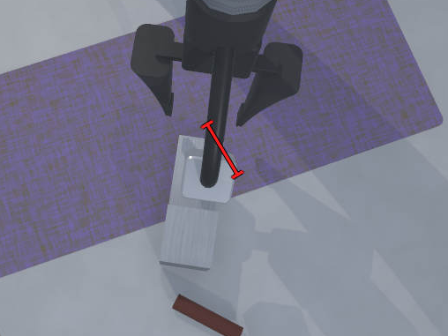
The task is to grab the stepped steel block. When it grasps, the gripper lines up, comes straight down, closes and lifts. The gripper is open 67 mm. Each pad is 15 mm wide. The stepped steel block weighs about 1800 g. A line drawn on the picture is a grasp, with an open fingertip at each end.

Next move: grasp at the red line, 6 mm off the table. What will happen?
It slips out as the fingers close.
